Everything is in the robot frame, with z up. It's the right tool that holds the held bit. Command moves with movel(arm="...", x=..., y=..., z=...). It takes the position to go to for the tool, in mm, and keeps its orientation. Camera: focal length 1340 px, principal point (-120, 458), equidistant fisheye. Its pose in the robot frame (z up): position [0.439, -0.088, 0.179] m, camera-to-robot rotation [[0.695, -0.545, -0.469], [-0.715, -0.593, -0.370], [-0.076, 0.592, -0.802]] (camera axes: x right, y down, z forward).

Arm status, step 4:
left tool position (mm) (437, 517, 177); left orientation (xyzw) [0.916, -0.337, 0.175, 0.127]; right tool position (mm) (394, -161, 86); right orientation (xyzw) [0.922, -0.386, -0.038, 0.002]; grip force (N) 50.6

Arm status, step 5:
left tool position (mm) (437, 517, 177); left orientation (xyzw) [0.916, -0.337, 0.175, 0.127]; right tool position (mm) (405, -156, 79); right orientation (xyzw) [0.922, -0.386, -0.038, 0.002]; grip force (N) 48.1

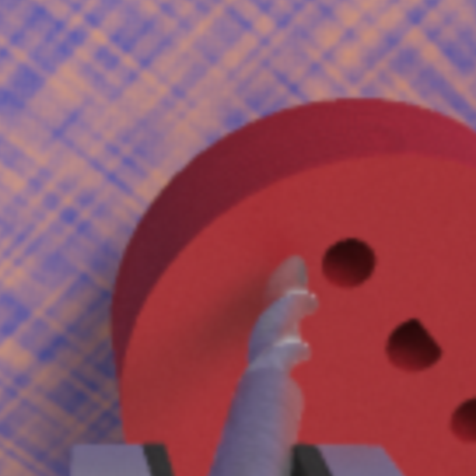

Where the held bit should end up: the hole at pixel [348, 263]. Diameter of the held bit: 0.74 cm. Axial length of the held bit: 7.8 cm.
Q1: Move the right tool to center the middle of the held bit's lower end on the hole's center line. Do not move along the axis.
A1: movel(arm="right", x=412, y=-160, z=79)
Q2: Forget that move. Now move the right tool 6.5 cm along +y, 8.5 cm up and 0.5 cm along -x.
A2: movel(arm="right", x=400, y=-91, z=164)
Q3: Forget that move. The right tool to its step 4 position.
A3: movel(arm="right", x=394, y=-161, z=86)
